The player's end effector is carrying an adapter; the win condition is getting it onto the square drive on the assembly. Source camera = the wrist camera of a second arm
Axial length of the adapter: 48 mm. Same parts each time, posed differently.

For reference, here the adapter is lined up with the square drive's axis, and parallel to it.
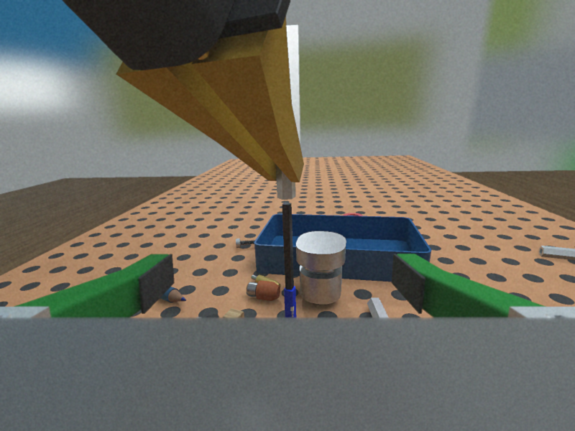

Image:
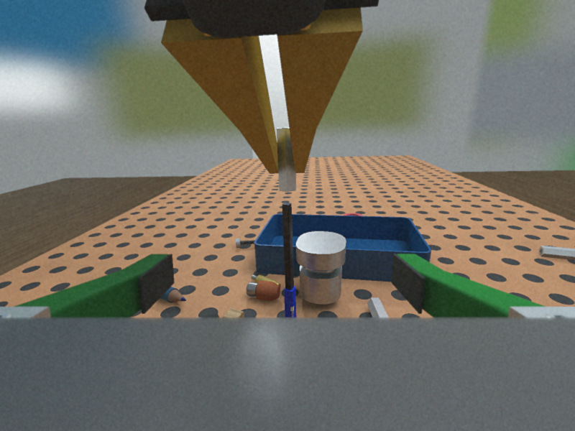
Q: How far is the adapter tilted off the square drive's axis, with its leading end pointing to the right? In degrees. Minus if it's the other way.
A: 0
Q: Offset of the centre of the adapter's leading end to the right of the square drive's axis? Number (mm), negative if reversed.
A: 1.4
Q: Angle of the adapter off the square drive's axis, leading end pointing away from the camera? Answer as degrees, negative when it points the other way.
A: 0
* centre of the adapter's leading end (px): (287,189)
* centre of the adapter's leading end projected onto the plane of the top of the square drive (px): (288,204)

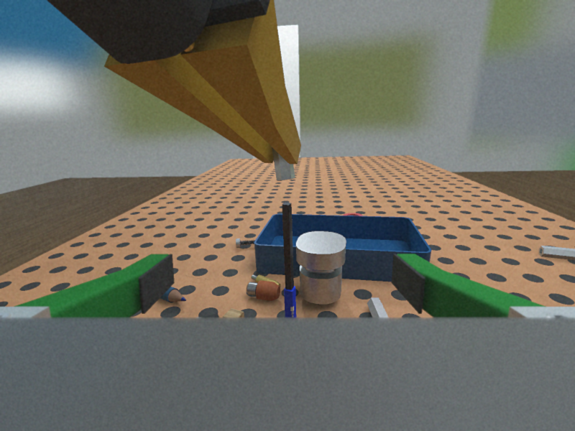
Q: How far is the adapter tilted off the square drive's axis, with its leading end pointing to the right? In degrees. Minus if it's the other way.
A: 6
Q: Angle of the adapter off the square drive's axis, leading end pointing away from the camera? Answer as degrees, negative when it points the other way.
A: -8
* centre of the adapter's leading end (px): (285,179)
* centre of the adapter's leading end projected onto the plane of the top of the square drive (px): (286,202)

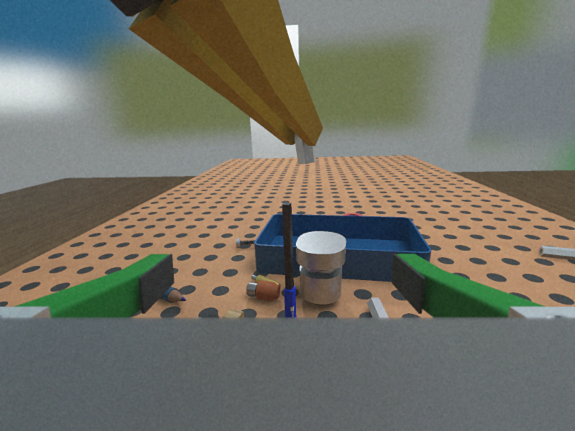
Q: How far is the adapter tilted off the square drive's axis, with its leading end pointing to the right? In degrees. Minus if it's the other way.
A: 7
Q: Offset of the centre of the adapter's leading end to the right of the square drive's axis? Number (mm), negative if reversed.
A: 17.7
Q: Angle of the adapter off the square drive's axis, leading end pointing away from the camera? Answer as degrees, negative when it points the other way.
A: -2
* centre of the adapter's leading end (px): (307,162)
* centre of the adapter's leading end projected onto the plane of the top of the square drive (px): (307,201)

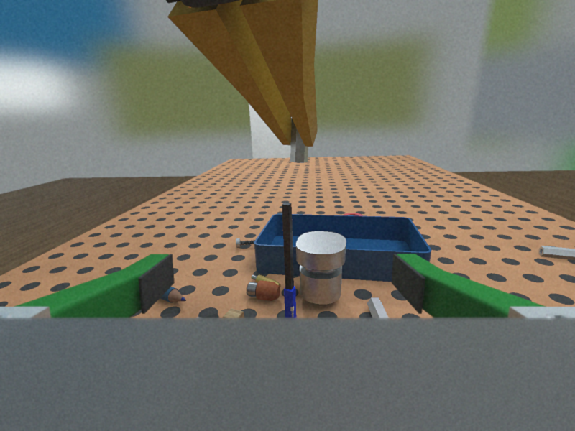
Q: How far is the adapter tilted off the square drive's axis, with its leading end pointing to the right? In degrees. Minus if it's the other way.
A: -3
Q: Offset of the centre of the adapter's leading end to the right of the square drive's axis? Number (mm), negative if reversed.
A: 11.6
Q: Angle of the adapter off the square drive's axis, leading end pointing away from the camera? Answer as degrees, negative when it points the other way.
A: -2
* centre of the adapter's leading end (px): (298,161)
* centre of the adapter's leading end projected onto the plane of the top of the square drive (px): (299,194)

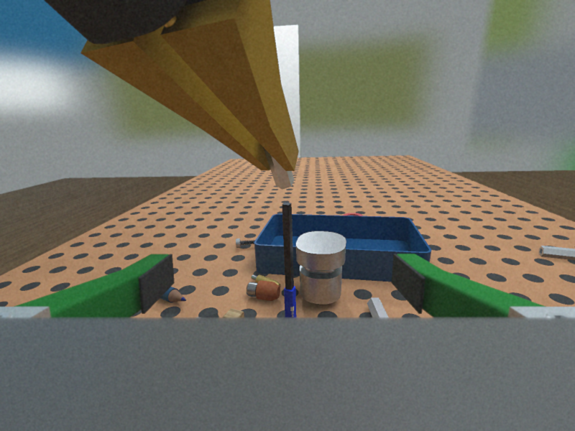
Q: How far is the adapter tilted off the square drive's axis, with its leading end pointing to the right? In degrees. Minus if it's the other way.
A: 12
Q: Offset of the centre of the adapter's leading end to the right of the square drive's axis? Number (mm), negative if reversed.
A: -0.6
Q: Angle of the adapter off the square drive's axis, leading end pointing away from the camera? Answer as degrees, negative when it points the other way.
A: 27
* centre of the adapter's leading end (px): (285,183)
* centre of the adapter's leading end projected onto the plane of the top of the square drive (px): (286,204)

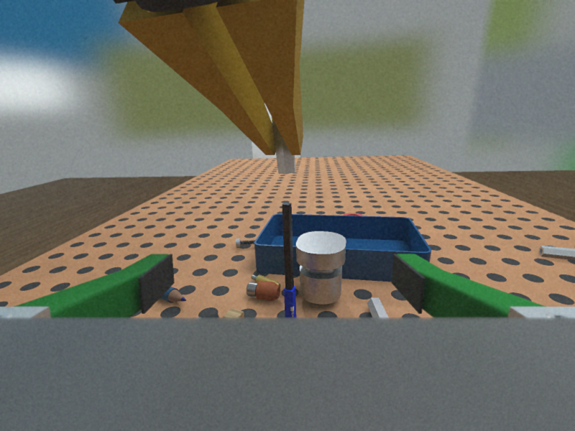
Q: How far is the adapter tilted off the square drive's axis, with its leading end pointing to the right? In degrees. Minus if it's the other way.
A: 5
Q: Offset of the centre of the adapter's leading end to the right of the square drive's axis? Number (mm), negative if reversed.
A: 1.4
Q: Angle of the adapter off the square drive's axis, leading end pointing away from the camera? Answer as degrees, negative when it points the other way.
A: 2
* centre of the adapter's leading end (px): (287,172)
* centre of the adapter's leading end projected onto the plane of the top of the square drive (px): (288,202)

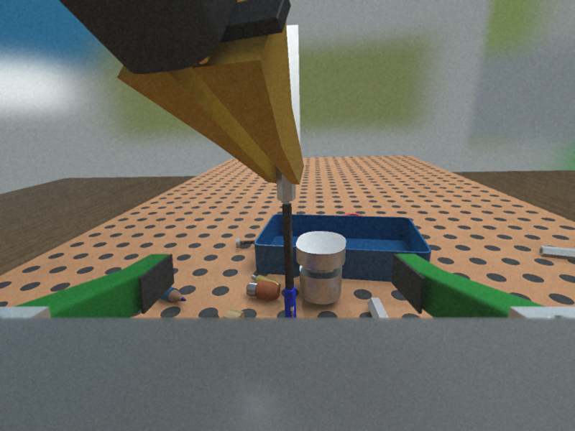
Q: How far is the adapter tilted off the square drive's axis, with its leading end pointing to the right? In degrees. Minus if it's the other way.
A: 0
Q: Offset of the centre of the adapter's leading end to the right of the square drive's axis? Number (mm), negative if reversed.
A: 0.0
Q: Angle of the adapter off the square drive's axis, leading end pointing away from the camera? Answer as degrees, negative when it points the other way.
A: 0
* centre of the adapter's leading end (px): (286,199)
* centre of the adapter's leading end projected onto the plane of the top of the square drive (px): (286,203)
